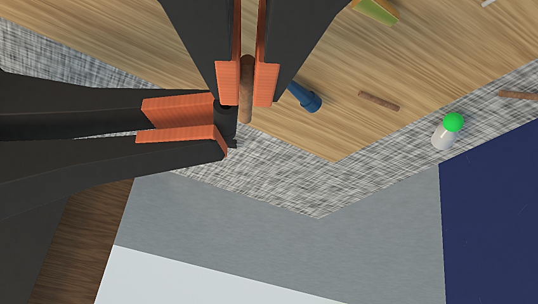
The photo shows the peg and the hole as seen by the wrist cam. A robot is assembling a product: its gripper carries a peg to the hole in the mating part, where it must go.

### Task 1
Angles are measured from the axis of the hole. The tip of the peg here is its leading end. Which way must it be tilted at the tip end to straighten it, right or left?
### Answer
left
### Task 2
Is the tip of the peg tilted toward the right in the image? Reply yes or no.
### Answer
yes
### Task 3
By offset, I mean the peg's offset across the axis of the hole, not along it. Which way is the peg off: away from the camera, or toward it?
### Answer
toward
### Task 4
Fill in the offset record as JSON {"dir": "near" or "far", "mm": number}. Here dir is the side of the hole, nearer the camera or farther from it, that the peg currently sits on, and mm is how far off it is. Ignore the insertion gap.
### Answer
{"dir": "near", "mm": 7}
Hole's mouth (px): (225, 104)
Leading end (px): (245, 119)
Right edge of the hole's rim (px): (232, 104)
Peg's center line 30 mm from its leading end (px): (247, 74)
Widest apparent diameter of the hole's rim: 13 px
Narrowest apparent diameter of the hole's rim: 11 px
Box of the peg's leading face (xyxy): [239, 114, 251, 124]
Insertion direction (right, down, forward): [-0.11, 0.46, 0.88]
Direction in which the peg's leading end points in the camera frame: [-0.07, 0.46, 0.88]
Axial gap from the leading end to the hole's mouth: 0 mm
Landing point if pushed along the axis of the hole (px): (245, 119)
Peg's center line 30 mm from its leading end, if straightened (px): (250, 74)
